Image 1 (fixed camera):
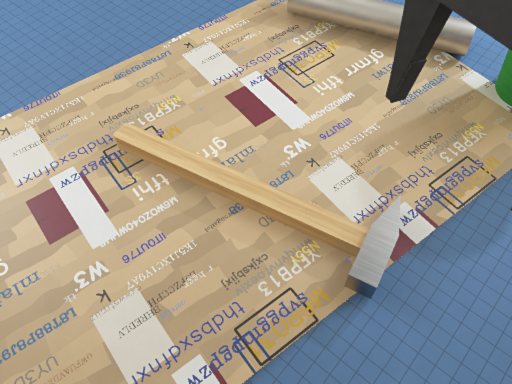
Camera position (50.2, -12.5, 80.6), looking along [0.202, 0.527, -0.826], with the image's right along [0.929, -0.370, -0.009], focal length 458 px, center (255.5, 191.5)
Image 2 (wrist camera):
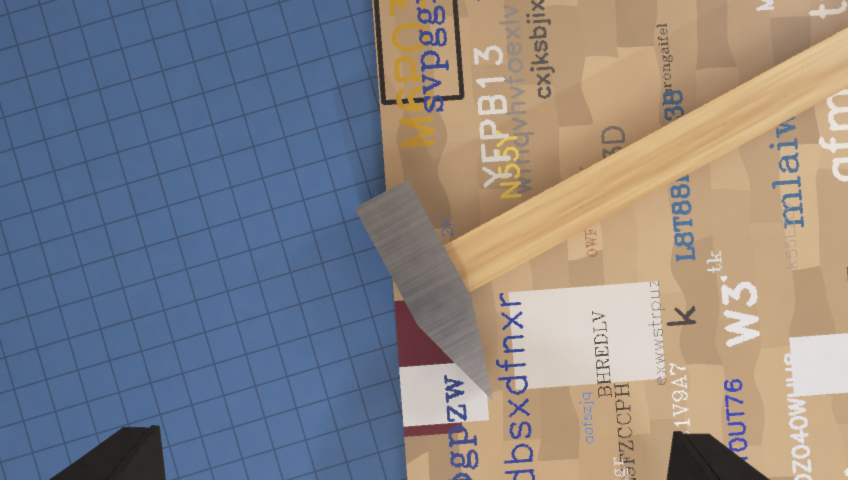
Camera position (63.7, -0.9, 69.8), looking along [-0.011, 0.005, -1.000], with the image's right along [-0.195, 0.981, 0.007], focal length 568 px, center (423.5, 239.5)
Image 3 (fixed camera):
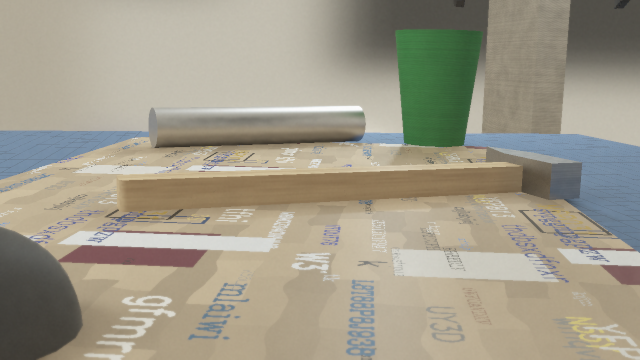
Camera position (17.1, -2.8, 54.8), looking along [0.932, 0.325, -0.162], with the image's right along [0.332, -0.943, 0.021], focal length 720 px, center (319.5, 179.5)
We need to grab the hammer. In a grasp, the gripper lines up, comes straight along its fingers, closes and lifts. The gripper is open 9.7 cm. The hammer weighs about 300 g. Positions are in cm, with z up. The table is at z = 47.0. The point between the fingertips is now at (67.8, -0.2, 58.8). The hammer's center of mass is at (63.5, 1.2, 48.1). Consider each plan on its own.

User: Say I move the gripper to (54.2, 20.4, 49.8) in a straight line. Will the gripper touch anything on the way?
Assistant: No

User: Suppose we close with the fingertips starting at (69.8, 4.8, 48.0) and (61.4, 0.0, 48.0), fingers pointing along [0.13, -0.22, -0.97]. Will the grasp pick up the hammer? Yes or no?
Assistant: Yes

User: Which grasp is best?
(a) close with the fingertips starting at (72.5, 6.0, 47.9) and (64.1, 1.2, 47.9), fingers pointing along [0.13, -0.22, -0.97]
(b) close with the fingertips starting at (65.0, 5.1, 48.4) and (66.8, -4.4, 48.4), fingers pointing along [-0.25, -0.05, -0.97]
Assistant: (b)
